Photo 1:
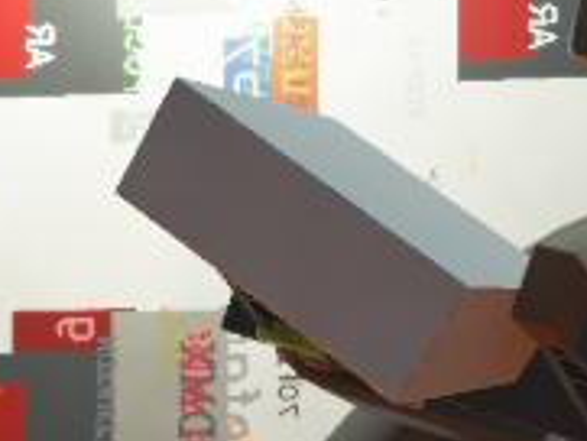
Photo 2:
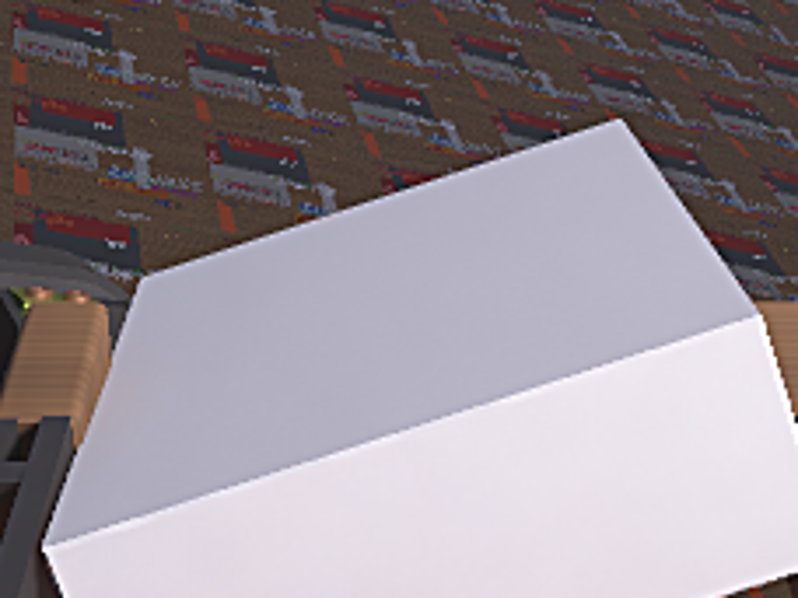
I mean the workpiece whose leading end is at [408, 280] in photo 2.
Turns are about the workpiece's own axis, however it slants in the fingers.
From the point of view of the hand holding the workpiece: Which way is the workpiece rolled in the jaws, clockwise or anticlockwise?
Anticlockwise

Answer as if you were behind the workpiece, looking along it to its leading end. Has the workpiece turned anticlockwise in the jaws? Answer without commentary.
Yes

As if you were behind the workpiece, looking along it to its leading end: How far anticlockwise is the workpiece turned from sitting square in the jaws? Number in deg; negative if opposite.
18.9

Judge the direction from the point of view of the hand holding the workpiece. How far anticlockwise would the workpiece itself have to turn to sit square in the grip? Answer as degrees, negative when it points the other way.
-18.9
